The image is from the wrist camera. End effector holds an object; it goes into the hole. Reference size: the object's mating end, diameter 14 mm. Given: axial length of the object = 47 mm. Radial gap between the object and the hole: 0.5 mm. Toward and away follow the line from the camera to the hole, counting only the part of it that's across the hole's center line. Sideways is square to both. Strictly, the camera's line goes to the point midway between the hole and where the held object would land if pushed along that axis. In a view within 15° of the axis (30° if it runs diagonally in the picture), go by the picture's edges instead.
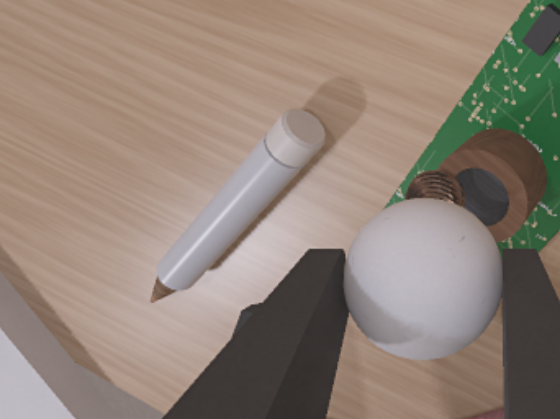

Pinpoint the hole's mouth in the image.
[479, 197]
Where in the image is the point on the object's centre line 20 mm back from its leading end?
[429, 242]
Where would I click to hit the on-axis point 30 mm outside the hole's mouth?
[421, 260]
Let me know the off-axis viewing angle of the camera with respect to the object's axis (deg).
30
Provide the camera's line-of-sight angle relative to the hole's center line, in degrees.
34
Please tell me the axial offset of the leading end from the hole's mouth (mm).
2.5
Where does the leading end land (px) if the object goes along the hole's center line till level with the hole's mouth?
[440, 190]
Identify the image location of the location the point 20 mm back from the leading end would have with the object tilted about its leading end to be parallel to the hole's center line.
[394, 233]
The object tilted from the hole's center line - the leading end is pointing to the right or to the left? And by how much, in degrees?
19° left
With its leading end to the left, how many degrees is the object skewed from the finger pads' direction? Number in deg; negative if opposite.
0
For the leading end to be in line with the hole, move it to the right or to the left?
right
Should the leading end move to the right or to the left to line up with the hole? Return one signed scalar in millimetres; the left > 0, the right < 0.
-7.6
